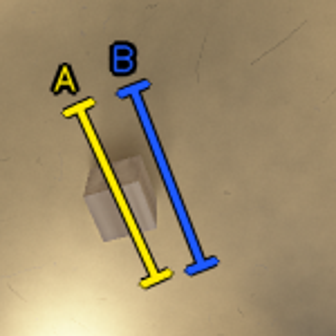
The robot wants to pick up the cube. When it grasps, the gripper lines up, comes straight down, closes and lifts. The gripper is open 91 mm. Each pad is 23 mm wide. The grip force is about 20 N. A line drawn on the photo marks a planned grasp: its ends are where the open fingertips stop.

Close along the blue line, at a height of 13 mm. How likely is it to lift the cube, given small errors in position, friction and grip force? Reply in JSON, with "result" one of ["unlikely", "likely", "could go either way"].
{"result": "unlikely"}
